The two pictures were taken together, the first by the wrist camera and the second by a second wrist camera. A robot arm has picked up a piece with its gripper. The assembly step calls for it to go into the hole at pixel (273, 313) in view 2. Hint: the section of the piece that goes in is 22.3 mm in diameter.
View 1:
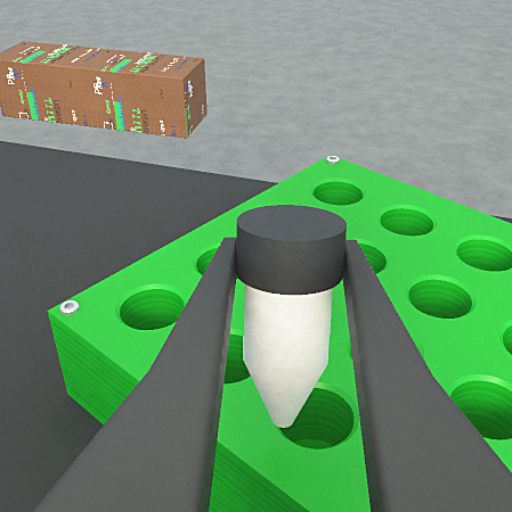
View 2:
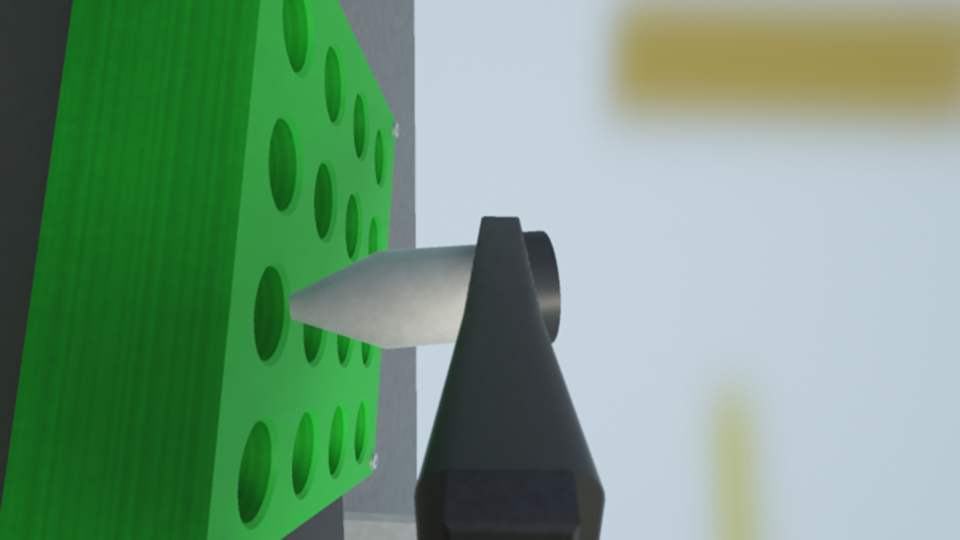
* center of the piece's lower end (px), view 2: (290, 306)
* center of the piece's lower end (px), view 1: (282, 421)
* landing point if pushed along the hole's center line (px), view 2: (252, 305)
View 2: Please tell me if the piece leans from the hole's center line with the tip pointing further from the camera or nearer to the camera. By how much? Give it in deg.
12 deg nearer
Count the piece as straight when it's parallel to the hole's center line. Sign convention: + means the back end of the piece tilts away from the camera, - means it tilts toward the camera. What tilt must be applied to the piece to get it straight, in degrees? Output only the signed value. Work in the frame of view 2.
-12
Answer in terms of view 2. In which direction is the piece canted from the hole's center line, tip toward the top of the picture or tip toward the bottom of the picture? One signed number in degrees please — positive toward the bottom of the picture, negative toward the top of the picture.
7
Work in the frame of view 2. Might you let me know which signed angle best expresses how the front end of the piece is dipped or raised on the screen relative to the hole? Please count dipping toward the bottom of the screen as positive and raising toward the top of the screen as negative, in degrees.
+7°
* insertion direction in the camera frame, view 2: [-1.00, -0.04, 0.05]
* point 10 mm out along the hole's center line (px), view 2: (314, 315)
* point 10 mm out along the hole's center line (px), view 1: (317, 390)
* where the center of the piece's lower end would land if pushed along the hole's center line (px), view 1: (282, 441)
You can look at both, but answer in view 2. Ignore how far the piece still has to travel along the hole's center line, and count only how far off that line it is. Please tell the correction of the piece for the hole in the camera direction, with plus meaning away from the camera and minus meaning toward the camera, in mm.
+14.1 mm
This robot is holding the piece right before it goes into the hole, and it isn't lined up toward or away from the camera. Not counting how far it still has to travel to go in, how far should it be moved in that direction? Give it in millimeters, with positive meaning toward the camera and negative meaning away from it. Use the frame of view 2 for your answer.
-14.1 mm
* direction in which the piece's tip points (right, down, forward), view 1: [-0.03, 0.94, 0.35]
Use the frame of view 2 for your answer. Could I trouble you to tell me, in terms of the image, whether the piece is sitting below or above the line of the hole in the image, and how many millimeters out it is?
Above, 1.8 mm
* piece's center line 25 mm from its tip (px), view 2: (404, 297)
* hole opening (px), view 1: (315, 413)
